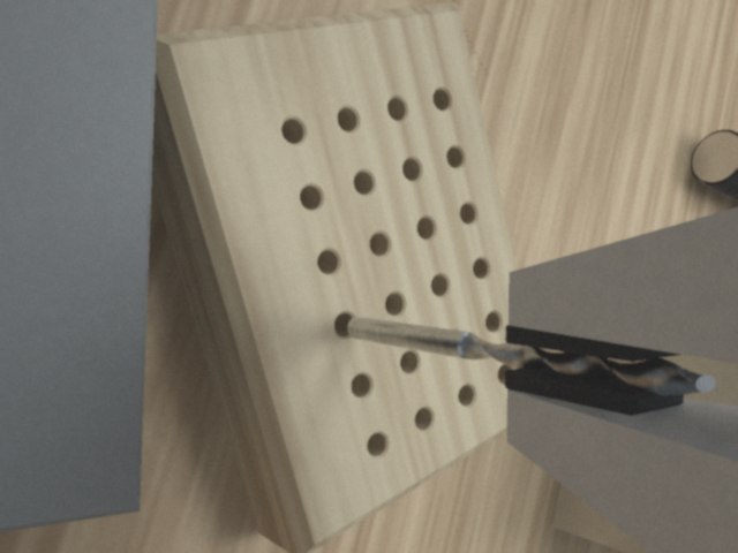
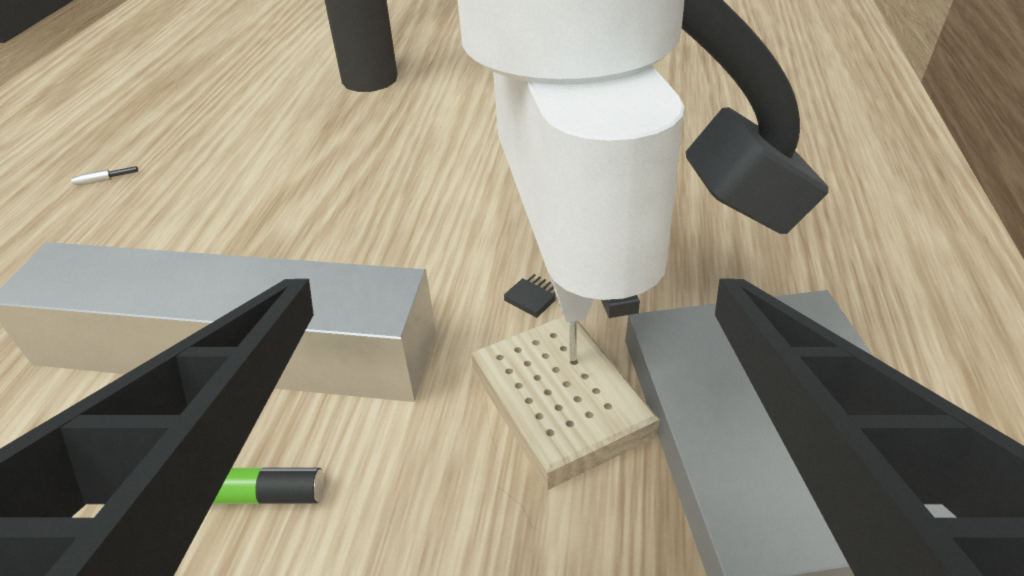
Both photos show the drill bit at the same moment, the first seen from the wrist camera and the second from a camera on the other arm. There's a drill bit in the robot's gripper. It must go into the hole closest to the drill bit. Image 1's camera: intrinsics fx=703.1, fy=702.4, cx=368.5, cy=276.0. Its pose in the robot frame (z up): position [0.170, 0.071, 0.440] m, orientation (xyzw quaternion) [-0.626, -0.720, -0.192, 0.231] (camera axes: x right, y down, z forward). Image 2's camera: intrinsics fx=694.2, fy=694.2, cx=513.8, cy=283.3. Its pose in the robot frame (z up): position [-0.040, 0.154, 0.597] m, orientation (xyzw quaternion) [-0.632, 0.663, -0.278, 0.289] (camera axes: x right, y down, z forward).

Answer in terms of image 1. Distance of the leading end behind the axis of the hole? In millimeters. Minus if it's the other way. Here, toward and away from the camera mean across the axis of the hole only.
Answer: +1

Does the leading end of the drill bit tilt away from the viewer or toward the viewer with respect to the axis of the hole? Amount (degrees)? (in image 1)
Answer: 1° toward

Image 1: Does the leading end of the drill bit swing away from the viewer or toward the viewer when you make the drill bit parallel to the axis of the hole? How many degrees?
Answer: 1° away

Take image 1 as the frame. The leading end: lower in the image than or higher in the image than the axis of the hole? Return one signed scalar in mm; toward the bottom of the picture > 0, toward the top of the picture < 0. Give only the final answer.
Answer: 0

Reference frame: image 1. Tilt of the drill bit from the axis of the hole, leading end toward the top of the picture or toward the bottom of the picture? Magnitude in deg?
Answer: 2° up

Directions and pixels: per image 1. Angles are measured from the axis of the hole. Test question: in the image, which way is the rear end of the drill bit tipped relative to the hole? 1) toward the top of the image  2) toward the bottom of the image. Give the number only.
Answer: 2
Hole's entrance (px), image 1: (345, 325)
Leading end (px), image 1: (355, 327)
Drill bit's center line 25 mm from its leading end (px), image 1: (480, 347)
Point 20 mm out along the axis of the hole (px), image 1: (435, 332)
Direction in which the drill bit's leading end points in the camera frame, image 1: [-0.59, -0.03, 0.81]
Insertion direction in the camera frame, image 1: [-0.57, 0.01, 0.82]
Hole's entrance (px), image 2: (574, 361)
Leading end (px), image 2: (572, 358)
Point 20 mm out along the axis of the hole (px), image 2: (575, 331)
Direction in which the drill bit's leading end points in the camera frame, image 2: [0.05, 0.76, 0.65]
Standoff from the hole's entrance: 2 mm
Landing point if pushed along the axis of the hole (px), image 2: (572, 361)
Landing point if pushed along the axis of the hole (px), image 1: (348, 327)

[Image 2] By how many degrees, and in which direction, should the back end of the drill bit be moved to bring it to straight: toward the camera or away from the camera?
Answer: 2°, toward the camera

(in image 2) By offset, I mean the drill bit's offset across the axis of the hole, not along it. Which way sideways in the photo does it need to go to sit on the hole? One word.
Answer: right

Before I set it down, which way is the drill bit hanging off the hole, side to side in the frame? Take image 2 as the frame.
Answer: Left
